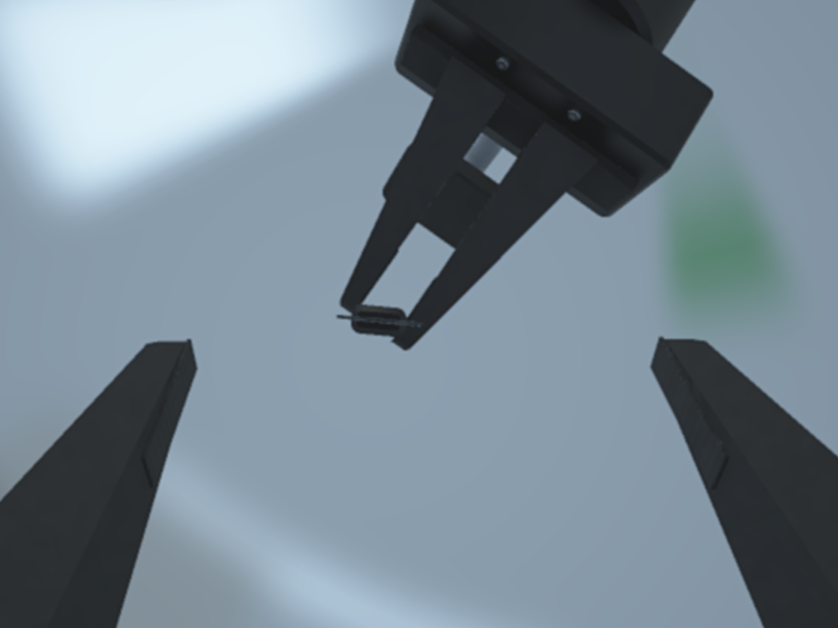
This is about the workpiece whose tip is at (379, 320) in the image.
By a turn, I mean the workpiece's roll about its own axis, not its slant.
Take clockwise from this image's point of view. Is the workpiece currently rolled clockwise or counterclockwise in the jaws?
Counterclockwise
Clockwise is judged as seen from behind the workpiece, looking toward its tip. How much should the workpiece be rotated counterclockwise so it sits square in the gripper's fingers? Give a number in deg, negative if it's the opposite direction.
29
